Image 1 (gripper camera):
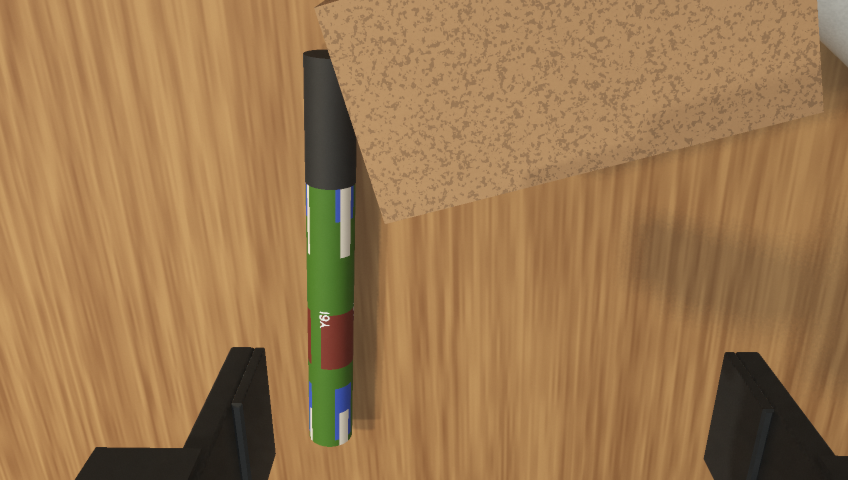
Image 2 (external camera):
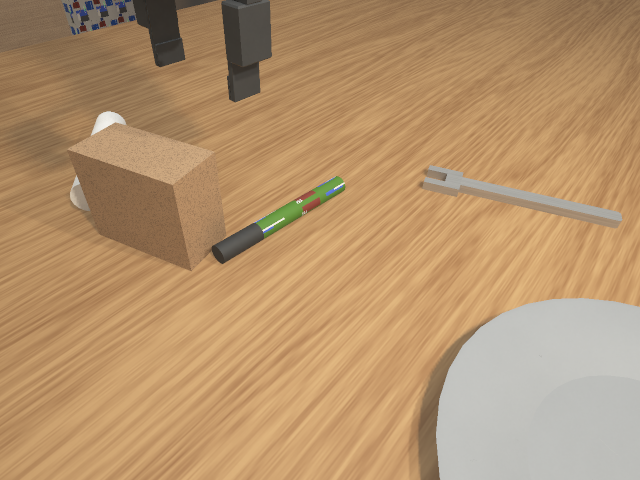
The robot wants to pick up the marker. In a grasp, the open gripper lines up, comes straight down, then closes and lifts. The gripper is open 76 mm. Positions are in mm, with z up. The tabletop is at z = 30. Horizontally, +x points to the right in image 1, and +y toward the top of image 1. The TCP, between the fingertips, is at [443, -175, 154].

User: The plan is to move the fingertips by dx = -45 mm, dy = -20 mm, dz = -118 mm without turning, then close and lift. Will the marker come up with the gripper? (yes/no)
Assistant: yes
